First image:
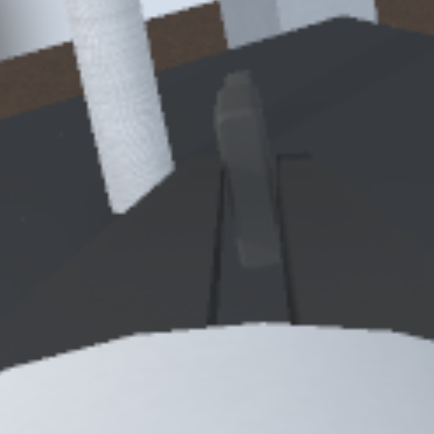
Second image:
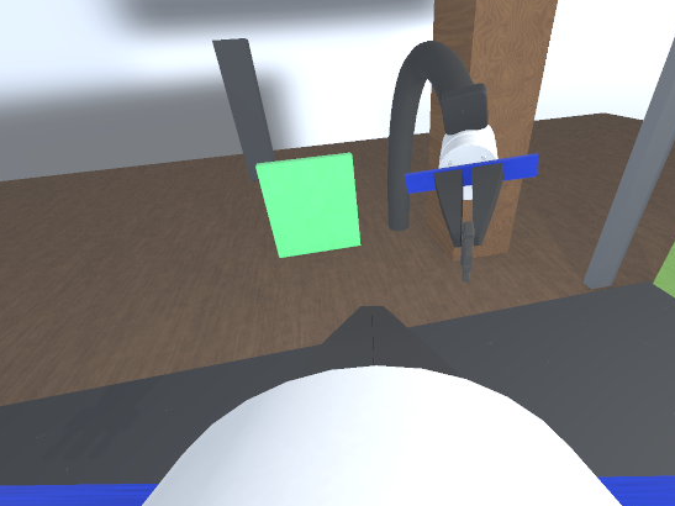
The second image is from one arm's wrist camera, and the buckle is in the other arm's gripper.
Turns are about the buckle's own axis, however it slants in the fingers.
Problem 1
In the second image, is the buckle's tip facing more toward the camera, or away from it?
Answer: Toward

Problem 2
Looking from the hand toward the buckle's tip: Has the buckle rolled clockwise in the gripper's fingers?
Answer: No

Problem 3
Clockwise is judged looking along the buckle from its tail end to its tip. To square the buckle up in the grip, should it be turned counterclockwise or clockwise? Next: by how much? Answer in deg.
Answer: Clockwise, 9°
